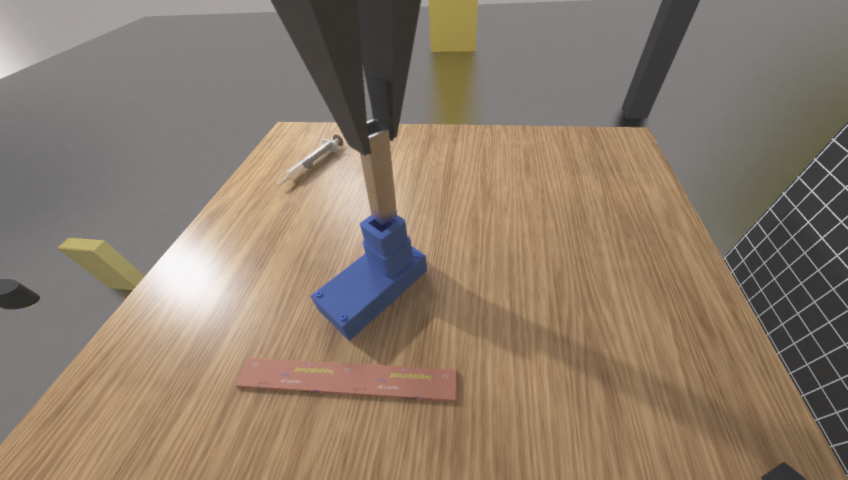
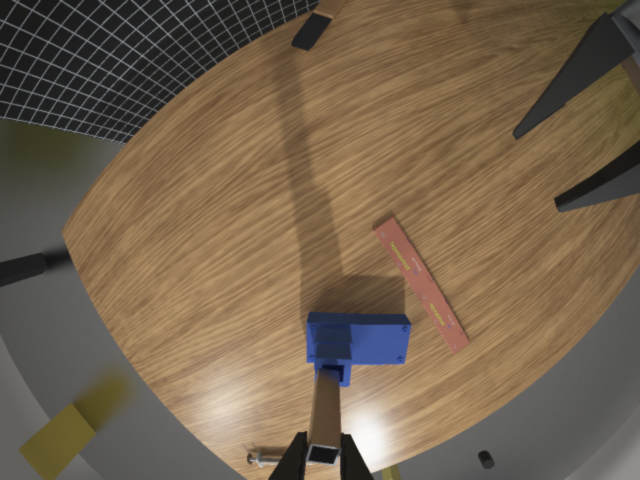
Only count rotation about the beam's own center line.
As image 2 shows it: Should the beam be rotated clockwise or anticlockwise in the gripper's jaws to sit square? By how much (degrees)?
anticlockwise, 10°
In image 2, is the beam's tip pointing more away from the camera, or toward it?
away
